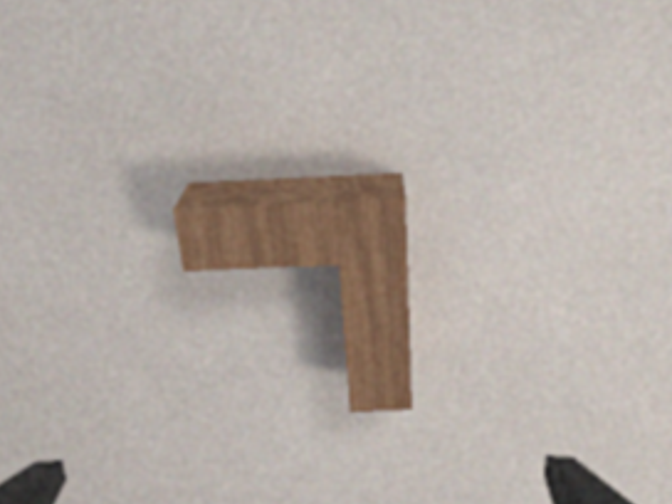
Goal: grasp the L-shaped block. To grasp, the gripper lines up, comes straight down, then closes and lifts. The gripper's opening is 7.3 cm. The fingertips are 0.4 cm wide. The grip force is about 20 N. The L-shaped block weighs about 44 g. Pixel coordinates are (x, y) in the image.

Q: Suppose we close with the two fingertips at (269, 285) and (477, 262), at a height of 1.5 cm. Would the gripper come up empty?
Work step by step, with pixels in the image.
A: Way in: clear.
The fingers overlap it by 0.8 cm from their tips.
Width at the pads: 2.2 cm
Once gripped, the pads press on it about 5° from head-on.
Weight: about 44 g
Center of mass: (333, 268), 1.4 cm horizontally from the middle of where it's gripped
The pads can hold that.
Answer: No
